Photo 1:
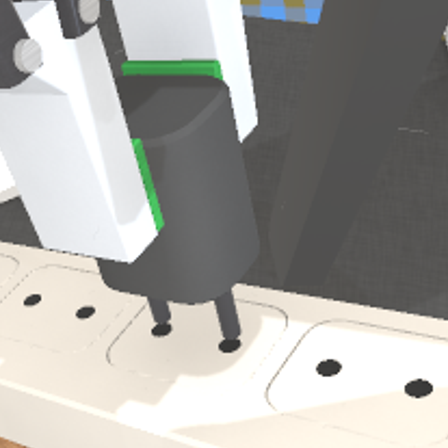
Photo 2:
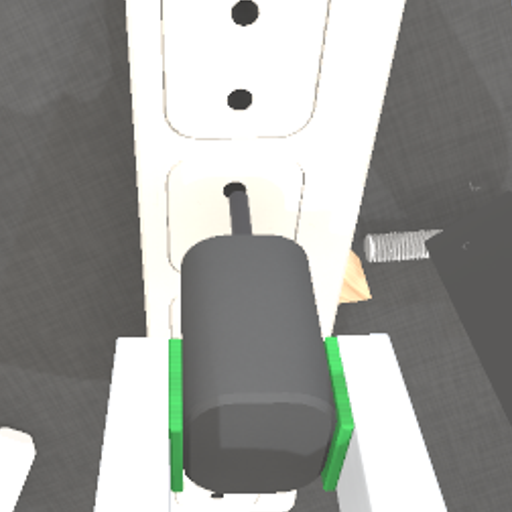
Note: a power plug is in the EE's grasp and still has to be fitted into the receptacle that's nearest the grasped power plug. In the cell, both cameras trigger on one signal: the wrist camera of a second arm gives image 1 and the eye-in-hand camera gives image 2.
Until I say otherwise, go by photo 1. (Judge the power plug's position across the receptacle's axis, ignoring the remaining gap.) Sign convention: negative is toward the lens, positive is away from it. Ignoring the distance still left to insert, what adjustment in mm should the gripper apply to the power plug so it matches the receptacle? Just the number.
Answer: 2

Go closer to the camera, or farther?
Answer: Farther.

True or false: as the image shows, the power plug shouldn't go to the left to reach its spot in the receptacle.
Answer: False
